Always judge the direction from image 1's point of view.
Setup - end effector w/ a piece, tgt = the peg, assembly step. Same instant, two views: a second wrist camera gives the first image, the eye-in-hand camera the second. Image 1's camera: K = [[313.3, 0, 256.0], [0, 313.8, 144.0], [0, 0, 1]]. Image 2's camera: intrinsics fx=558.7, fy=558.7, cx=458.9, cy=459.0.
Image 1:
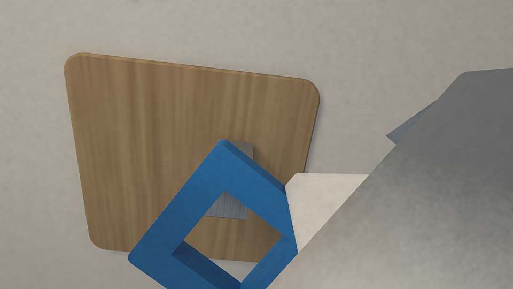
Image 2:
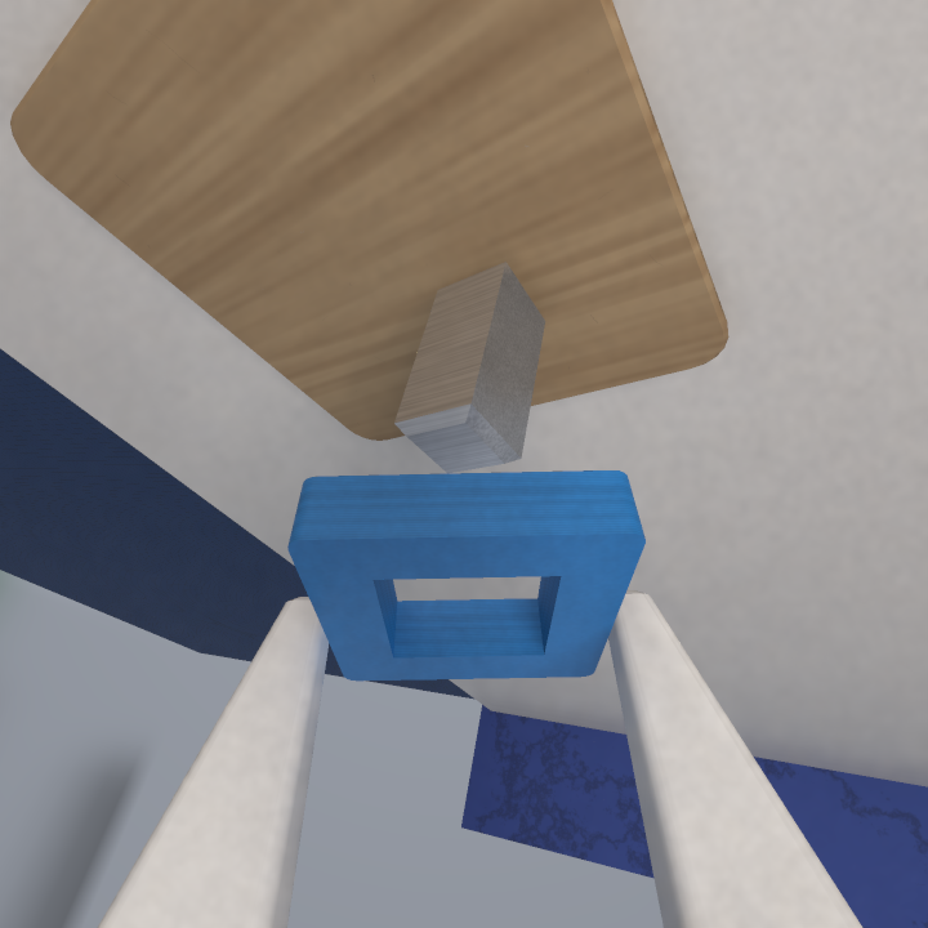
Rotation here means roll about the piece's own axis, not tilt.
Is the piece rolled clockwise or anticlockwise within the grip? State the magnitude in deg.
0.0 deg
